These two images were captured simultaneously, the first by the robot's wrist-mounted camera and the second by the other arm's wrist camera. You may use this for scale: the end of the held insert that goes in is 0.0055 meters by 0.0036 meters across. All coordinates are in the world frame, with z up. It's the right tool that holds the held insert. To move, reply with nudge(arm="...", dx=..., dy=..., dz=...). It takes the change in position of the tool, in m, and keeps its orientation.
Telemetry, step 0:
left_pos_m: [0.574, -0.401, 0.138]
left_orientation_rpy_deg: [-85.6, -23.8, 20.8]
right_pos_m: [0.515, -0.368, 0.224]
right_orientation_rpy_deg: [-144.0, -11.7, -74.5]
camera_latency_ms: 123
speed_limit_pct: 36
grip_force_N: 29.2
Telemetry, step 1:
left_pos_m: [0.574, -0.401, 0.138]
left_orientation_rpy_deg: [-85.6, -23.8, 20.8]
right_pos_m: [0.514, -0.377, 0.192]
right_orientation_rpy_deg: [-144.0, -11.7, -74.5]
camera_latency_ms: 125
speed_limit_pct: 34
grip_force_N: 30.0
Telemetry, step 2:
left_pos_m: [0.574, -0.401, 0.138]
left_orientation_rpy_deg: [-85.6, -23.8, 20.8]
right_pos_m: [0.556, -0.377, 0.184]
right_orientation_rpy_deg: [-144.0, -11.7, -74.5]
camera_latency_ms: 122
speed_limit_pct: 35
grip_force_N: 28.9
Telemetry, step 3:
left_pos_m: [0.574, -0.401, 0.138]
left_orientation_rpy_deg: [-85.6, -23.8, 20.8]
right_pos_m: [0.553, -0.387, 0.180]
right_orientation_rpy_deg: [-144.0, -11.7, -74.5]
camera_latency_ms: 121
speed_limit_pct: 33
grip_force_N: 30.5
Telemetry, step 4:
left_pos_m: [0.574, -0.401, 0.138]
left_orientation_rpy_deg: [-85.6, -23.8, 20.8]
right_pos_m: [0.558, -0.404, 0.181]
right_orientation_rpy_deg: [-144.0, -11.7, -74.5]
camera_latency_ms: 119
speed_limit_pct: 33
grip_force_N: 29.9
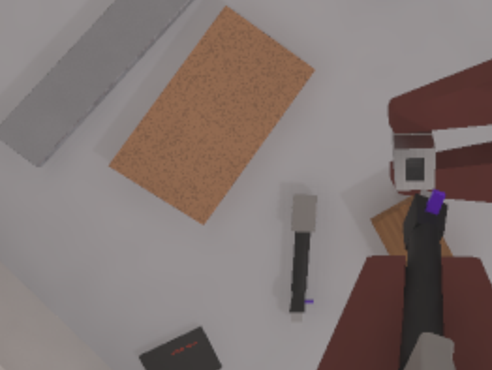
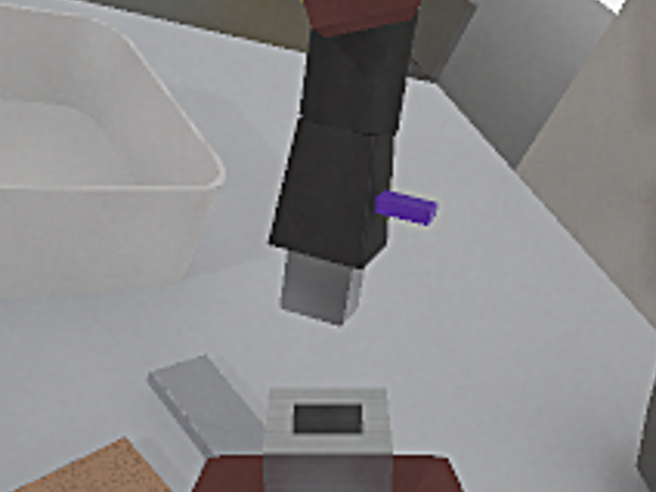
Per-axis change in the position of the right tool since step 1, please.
[0.044, -0.027, -0.011]
